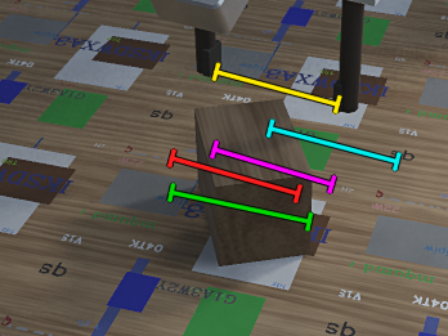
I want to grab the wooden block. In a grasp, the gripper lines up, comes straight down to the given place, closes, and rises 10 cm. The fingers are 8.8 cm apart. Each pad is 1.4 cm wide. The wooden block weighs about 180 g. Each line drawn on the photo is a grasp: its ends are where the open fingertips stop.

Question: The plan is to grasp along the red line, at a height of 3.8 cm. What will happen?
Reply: A finger hits the wooden block on the way in.
